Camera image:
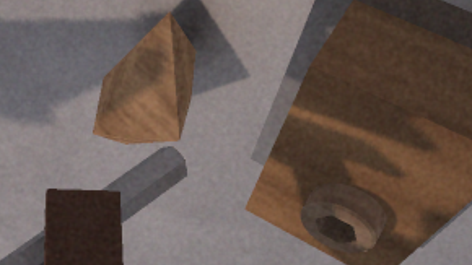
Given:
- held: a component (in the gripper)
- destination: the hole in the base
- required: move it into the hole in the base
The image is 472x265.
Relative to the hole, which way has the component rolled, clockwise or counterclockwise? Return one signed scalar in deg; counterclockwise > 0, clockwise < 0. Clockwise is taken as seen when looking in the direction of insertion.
-7

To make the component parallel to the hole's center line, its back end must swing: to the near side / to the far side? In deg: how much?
far side, 2 degrees

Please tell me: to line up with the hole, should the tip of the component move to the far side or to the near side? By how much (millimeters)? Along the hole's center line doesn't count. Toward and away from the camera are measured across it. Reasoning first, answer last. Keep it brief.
Leading end at (176,160), hole at (335,229)
Gap along the axis ≈ 5.7 mm
Pushed straight in, it lands at (195,133)
Its miss has a component of 13.1 px to the near side
Scale that way ≈ 3.71 px/mm
Offset = 13.1 / 3.71 = 3.5 mm
Final answer: far side, 3.5 mm

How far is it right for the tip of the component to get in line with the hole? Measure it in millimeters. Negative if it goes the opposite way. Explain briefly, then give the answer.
Leading end at (176,160), hole at (335,229)
Gap along the axis ≈ 5.7 mm
Pushed straight in, it lands at (195,133)
Its miss has a component of 170.2 px left
Scale that way ≈ 6.76 px/mm
Offset = 170.2 / 6.76 = 25.2 mm
Final answer: 25.2

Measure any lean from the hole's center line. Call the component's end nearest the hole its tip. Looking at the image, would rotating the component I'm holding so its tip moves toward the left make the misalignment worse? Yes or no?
No
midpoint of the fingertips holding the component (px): (78,218)
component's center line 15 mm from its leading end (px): (99,215)
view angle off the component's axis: 62 degrees
